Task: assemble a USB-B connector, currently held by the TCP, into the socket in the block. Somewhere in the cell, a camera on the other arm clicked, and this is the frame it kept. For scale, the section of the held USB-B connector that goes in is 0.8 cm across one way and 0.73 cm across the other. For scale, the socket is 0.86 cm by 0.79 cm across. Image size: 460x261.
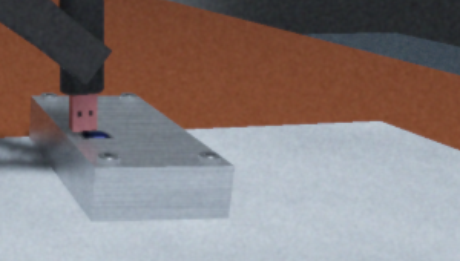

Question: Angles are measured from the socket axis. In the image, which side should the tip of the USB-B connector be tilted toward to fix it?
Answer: Left
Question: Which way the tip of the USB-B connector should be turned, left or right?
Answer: It should be turned to the left.
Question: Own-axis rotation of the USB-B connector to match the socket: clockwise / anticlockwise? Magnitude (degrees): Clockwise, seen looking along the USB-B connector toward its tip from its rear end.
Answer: Unclear from this view: somewhere between 20° clockwise and 9° anticlockwise. A closer look or another angle would help.
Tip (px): (81, 128)
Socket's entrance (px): (94, 134)
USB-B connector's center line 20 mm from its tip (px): (81, 66)
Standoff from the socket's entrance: 2.2 mm
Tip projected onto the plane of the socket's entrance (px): (81, 134)
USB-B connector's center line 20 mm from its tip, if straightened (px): (86, 65)
